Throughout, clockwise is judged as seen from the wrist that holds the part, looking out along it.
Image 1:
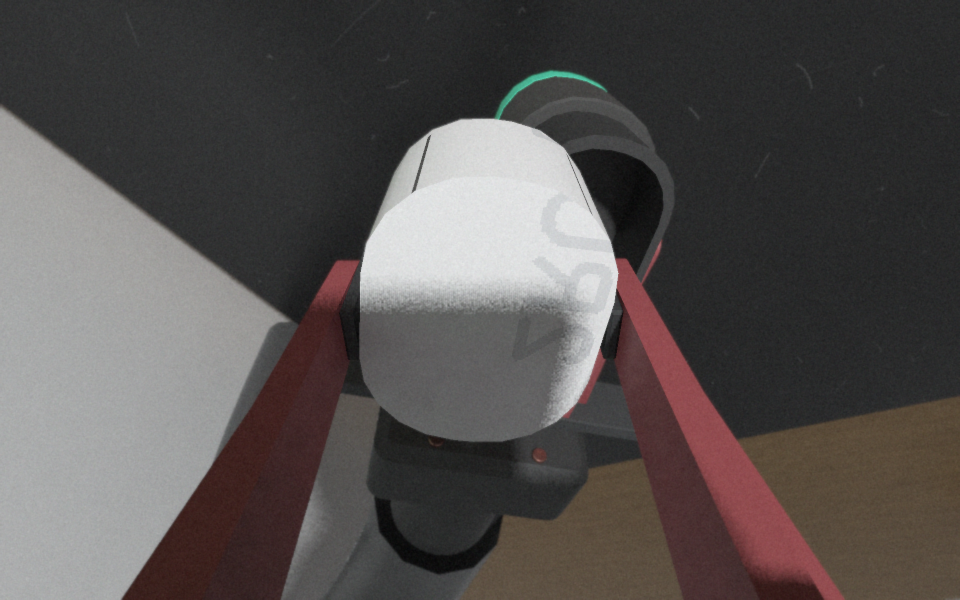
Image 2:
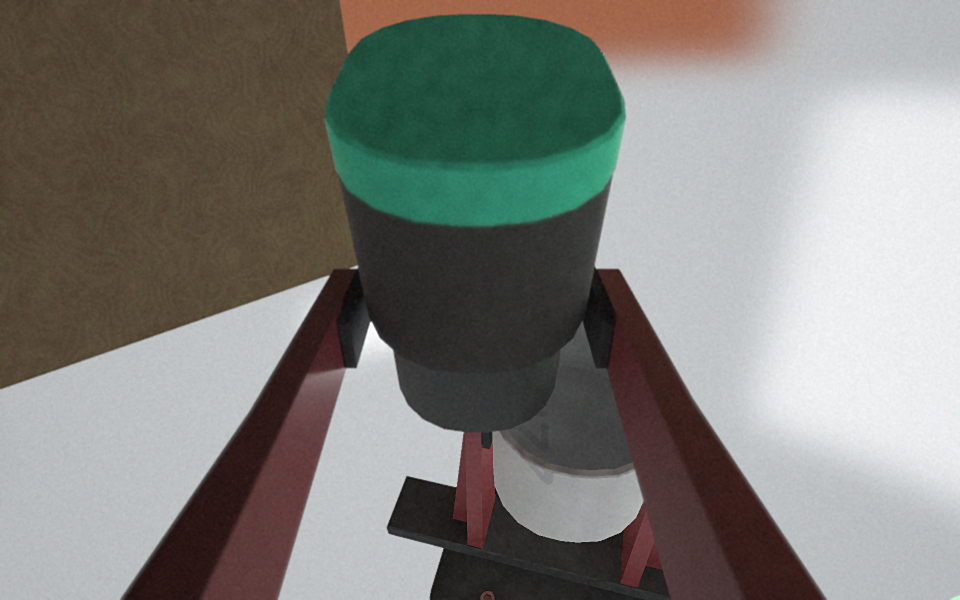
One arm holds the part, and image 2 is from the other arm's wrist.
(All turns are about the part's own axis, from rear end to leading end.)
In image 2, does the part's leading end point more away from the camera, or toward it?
Toward
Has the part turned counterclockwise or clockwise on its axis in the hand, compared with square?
Clockwise
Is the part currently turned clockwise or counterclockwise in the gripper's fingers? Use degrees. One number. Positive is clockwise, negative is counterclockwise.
8.2
